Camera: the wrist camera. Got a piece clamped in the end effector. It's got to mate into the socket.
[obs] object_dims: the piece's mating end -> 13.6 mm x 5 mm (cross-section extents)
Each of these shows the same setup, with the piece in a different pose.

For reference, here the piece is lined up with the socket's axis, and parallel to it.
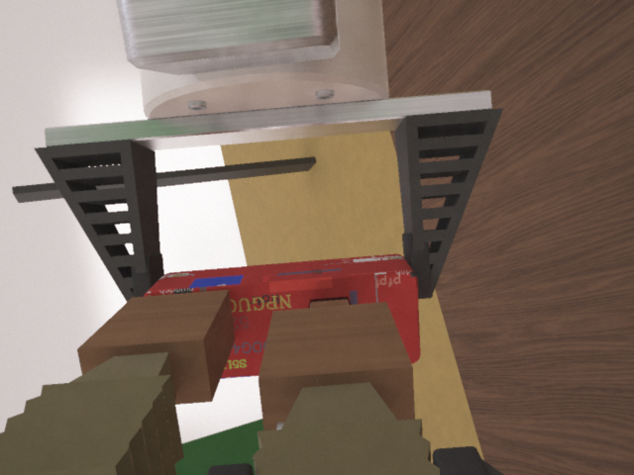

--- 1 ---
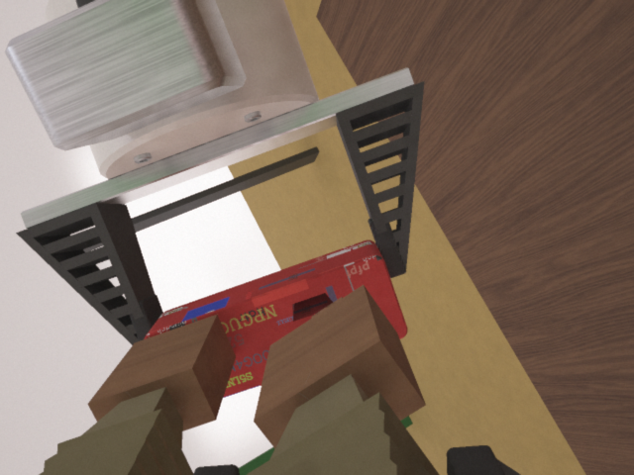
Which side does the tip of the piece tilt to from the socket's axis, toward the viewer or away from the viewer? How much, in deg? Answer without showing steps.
away, 2 degrees
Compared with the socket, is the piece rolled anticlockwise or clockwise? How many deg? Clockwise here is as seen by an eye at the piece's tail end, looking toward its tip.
anticlockwise, 15 degrees
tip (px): (331, 313)
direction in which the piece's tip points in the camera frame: [0.00, -0.20, 0.98]

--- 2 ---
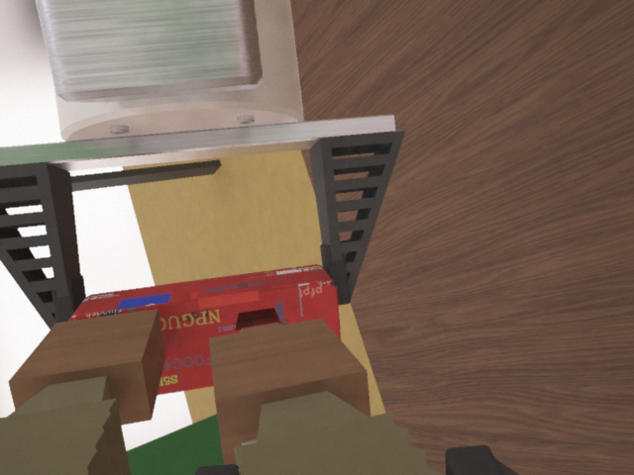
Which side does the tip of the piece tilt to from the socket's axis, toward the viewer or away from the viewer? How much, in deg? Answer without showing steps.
away, 4 degrees
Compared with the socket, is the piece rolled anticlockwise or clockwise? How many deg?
0 degrees
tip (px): (260, 333)
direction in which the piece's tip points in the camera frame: [-0.24, -0.13, 0.96]

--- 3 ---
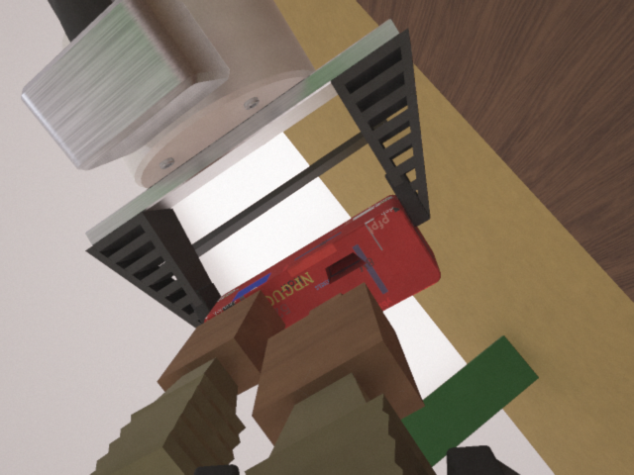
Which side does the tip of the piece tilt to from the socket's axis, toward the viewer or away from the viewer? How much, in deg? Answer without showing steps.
away, 5 degrees
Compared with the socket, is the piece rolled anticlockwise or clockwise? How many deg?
clockwise, 1 degree
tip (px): (329, 308)
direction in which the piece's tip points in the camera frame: [0.00, -0.22, 0.98]

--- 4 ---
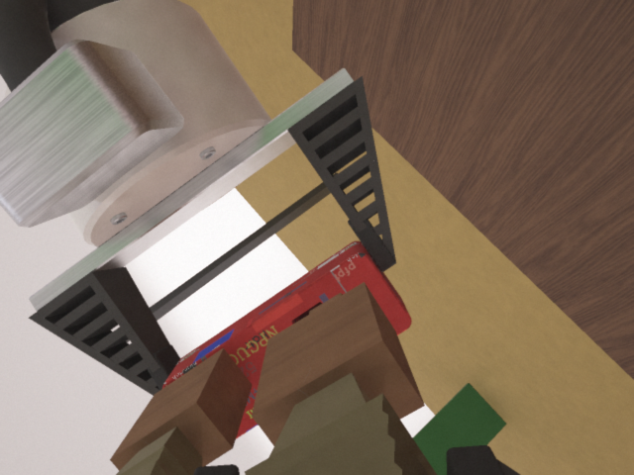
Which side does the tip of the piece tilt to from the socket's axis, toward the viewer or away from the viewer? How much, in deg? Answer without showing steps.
toward, 2 degrees
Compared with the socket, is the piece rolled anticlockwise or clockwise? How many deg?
clockwise, 3 degrees
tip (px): (329, 308)
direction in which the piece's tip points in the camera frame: [0.00, -0.22, 0.98]

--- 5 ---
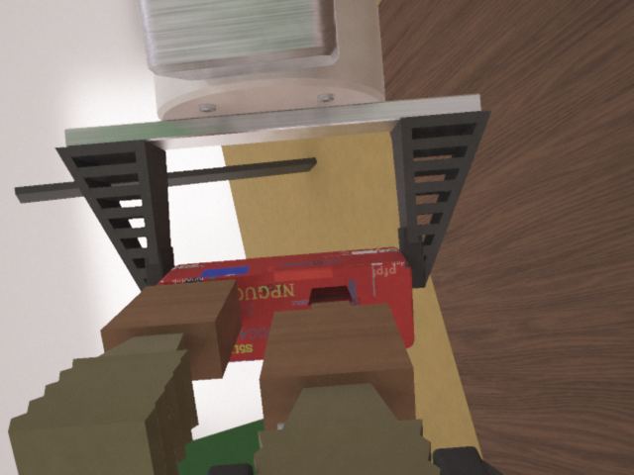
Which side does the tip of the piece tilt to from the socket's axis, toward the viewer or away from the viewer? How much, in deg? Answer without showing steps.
0 degrees
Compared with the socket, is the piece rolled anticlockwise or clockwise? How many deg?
0 degrees
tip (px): (331, 309)
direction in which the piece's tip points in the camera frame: [0.00, -0.22, 0.98]
